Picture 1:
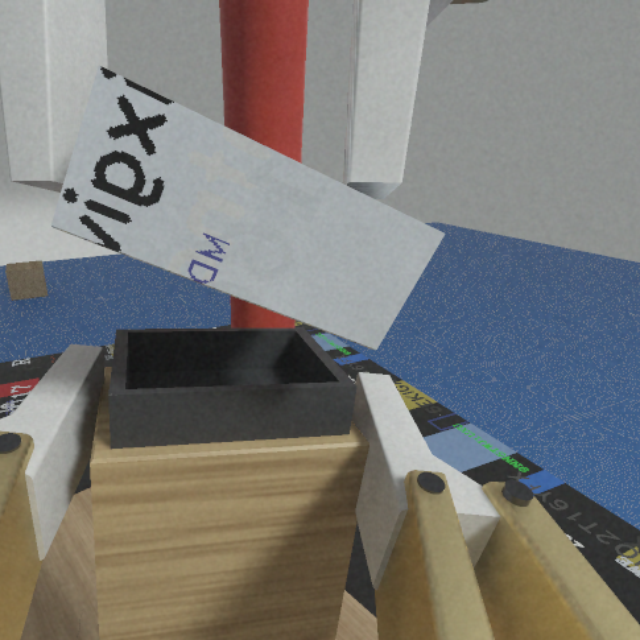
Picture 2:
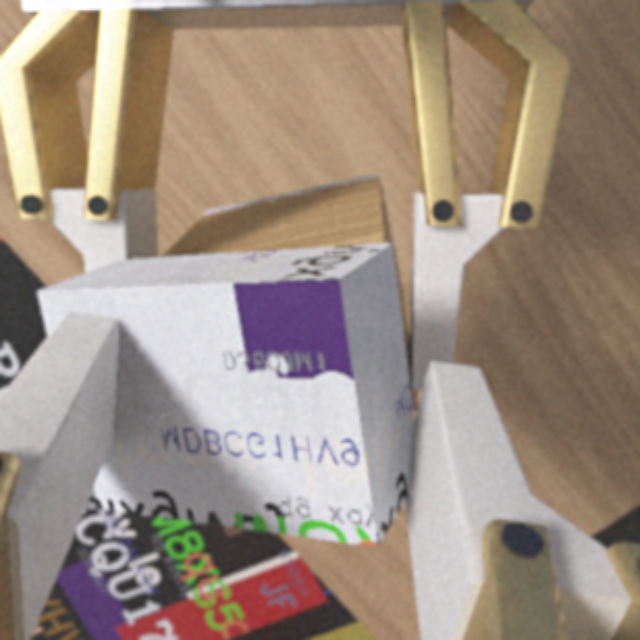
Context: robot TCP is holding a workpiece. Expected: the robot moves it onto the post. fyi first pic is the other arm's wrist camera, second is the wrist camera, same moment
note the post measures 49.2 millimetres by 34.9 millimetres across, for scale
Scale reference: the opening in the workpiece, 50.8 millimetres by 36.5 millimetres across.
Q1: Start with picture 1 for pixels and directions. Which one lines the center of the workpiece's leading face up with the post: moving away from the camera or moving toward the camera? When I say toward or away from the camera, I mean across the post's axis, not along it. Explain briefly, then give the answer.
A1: Picture 1: leading end at (219, 260), post at (224, 354)
Picture 2: leading end at (262, 359), post at (271, 369)
Let g be the gap along the axis, d the offset away from picture 1's camera, and s the offset to the right in picture 1
s ≈ -2.2 mm
In picture 1 it looks 17.4 mm out along the axis: 0.92 g + 0.39 d = 17.4
In picture 2 it looks -1.1 mm out along the axis: 0.42 g + 0.86 d + 0.3 s = -1.1
Solving: g = 24.1 mm, d = -12.3 mm
Final answer: Away
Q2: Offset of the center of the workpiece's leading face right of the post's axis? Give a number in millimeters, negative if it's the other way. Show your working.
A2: Leading end at (219, 260), post at (224, 354)
Gap along the axis ≈ 24.1 mm
Pushed straight on, it lands at (213, 378)
Its miss has a component of 10.2 px left
Scale that way ≈ 4.65 px/mm
Offset = 10.2 / 4.65 = 2.2 mm
Final answer: -2.2
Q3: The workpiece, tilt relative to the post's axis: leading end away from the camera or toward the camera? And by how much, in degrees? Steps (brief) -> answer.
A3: If it were straight, the workpiece would be seen about 78° from end-on
It's seen about 78° from end-on
Its rear end leans 78 - 78 = 0°
Final answer: 0 degrees
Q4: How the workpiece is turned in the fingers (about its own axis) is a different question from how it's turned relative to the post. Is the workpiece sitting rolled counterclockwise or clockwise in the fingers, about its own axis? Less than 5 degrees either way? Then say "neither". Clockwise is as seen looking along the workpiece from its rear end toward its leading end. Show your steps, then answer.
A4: Across its leading end, its midline runs from (76, 203) to (339, 309)
Square in the fingers, that would run from (92, 199) to (347, 322)
So it's rolled about 18° counterclockwise
Final answer: Counterclockwise
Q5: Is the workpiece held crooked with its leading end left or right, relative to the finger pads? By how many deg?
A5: Left, 24 degrees
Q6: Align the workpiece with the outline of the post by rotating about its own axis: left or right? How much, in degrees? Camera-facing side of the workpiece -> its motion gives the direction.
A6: Right, 3 degrees
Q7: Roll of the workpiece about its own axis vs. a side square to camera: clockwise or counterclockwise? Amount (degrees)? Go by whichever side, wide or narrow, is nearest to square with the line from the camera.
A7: Counterclockwise, 11 degrees
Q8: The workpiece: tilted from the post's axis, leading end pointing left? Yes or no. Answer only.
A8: Yes
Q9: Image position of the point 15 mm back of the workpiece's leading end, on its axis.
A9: (252, 183)
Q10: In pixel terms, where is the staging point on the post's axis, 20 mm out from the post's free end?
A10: (229, 268)
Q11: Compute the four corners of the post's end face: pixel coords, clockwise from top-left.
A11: (116, 329), (303, 327), (357, 385), (108, 395)
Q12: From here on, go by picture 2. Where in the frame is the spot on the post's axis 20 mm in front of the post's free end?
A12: (257, 413)
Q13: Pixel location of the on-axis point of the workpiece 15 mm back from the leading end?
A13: (216, 393)
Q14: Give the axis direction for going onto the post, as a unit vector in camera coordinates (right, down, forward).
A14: [0.10, -0.29, 0.95]
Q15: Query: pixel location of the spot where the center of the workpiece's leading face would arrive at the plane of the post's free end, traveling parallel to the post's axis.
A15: (278, 313)
